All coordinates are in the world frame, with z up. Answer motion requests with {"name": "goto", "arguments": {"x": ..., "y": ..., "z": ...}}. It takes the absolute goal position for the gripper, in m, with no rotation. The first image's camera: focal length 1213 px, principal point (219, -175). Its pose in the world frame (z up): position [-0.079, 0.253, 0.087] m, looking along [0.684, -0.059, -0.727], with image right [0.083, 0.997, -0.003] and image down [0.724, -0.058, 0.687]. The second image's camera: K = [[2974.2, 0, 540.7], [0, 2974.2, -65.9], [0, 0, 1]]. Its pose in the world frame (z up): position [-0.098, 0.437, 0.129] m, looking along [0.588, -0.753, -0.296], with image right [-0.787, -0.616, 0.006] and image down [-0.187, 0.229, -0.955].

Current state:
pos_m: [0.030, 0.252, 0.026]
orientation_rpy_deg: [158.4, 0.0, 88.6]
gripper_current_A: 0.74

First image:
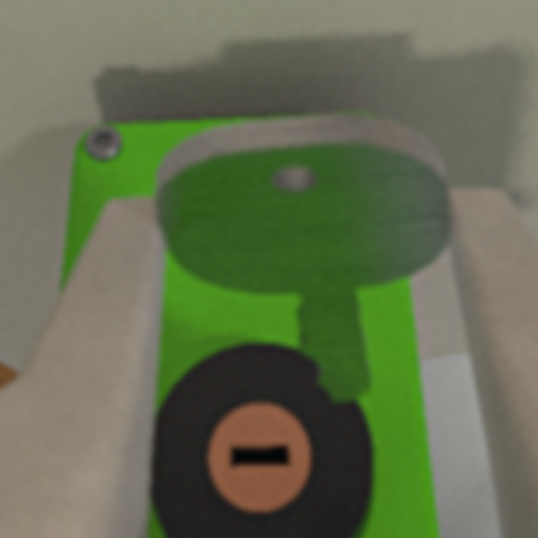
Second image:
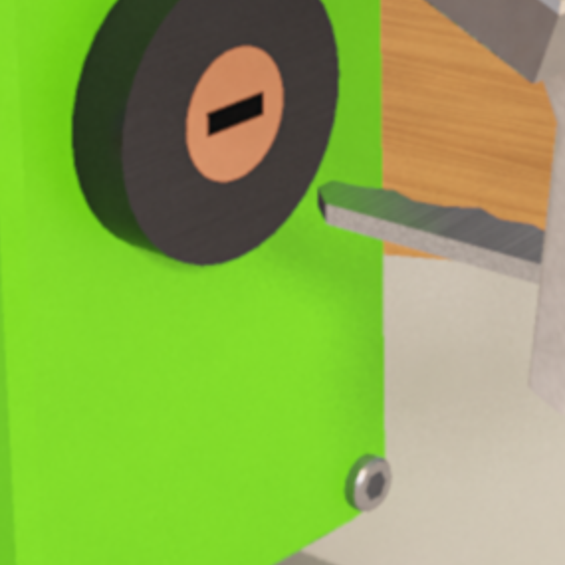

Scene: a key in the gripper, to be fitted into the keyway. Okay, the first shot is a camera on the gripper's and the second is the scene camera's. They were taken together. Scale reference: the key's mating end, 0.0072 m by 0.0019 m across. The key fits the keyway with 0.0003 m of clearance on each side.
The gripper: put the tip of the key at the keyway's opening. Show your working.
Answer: Now at [0.030, 0.252, 0.026]
Move by [0.022, -0.011, -0.001]
x: 0.030 + 0.022 = 0.052
y: 0.252 - 0.011 = 0.241
z: 0.026 - 0.001 = 0.025
Answer: {"name": "goto", "arguments": {"x": 0.052, "y": 0.241, "z": 0.025}}
